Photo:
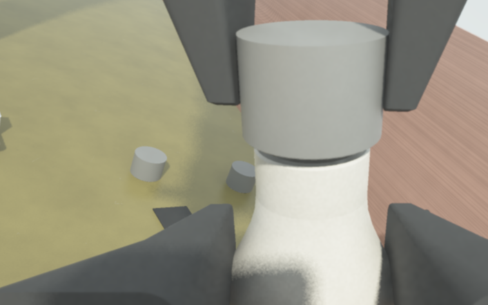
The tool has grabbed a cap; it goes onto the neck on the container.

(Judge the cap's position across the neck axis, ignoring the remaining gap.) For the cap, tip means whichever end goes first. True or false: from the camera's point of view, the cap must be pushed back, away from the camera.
True
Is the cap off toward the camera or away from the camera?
toward the camera
